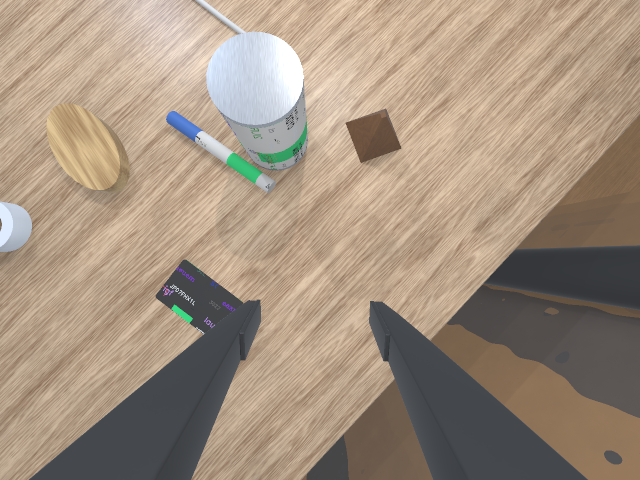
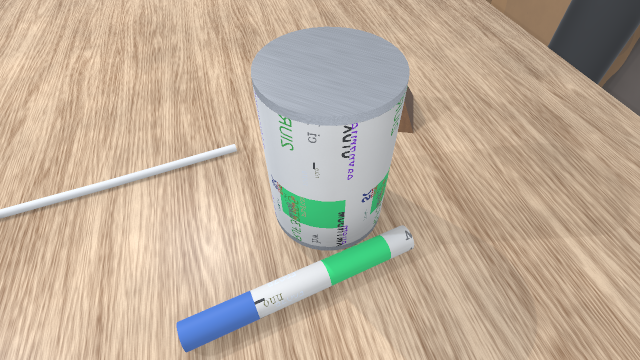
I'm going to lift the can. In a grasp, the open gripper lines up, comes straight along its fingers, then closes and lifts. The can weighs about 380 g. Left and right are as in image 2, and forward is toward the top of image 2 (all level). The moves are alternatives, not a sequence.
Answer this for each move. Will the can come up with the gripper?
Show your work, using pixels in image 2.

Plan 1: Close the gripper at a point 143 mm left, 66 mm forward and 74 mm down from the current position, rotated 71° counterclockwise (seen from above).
Open fingertips: (336, 71) and (414, 121)
Their height above the table: 76 mm
Way in: clear.
The fingers overlap it by 32 mm from their tips.
They meet a corner or a slope.
That's too steep for friction to hold.
Answer: No.

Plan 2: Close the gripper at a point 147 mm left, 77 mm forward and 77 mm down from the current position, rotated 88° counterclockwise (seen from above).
Open fingertips: (320, 71) and (412, 104)
Their height above the table: 73 mm
Way in: clear.
The fingers overlap it by 11 mm from their tips.
They only catch its edge, so the first finger pushes it aside.
Answer: No.
